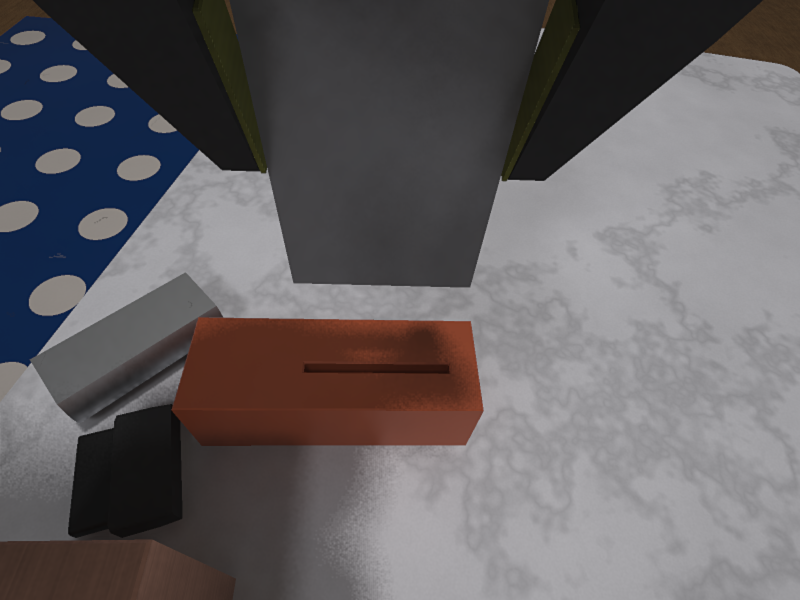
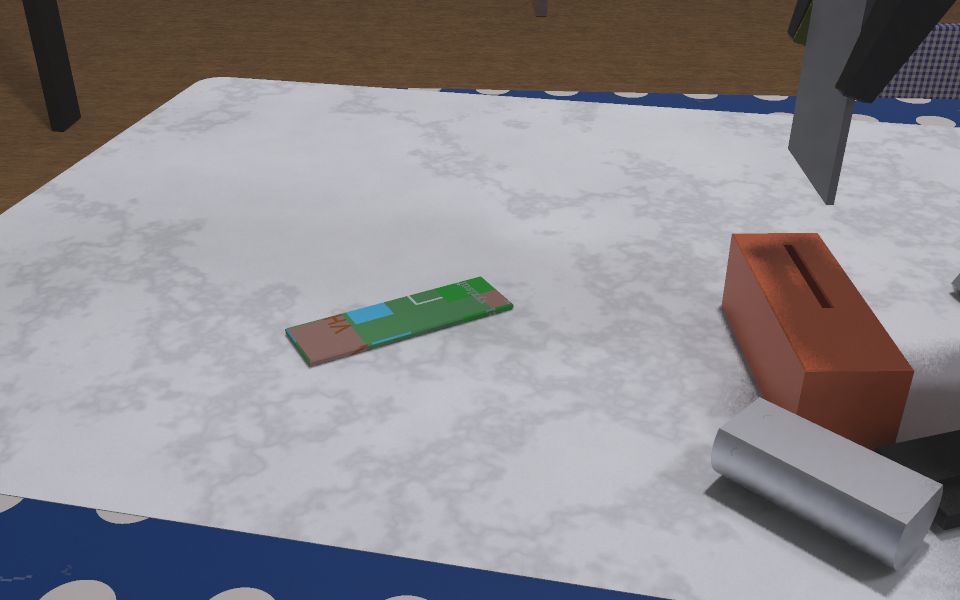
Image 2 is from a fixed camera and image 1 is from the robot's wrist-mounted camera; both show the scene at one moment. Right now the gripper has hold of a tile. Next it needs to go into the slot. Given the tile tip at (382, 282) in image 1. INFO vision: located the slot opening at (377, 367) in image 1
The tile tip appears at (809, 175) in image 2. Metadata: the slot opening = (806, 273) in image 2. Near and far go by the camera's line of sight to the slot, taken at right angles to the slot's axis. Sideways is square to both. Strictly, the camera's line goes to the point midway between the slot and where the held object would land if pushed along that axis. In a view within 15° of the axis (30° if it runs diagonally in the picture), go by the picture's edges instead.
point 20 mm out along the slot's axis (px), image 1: (379, 332)
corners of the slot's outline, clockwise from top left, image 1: (304, 362), (448, 363), (449, 372), (303, 371)
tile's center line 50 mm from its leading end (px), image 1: (387, 86)
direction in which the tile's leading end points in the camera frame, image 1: [-0.04, 0.60, 0.80]
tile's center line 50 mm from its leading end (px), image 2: (838, 17)
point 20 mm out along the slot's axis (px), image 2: (816, 219)
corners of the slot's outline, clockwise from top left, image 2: (783, 243), (792, 243), (832, 306), (822, 306)
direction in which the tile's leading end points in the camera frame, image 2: [0.00, 0.86, 0.52]
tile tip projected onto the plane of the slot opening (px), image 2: (791, 273)
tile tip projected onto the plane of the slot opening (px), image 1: (378, 353)
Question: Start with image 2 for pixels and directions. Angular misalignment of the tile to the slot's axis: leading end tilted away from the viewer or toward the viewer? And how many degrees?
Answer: away, 0.9°
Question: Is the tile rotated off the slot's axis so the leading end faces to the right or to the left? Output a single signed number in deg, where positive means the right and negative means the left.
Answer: -0.3
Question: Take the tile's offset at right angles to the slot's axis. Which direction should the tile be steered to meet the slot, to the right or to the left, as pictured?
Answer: It should be steered to the right.
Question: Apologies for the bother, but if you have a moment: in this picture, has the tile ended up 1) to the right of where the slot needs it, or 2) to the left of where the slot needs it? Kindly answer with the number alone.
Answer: 2
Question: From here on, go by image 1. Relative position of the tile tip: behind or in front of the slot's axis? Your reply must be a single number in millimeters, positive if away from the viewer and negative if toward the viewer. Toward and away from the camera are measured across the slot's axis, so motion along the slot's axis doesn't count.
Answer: 4.9
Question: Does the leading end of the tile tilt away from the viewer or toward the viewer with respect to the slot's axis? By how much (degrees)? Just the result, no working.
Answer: 0.0°
